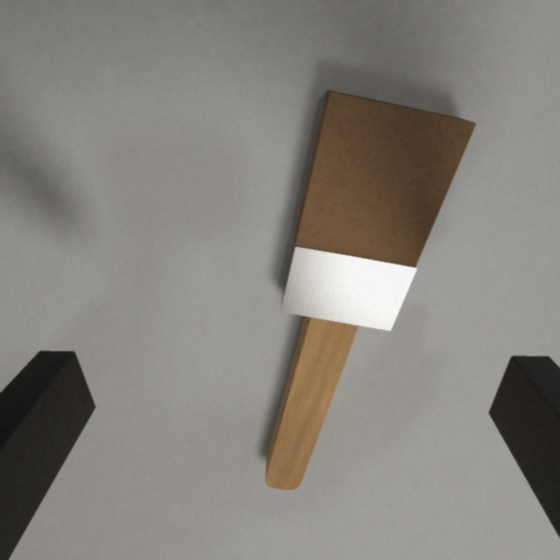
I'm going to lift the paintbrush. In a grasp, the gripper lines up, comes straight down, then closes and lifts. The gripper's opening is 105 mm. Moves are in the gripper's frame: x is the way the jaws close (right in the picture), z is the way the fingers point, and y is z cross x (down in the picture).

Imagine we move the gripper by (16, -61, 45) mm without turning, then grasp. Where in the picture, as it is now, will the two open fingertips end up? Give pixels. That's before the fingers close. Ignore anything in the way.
(158, 103) and (540, 100)

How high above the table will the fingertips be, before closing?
8 mm

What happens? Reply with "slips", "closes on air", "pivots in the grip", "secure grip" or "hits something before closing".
secure grip

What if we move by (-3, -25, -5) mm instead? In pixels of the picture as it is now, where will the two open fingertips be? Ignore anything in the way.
(28, 312) and (528, 316)

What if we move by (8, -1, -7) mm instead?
(106, 400) and (550, 407)
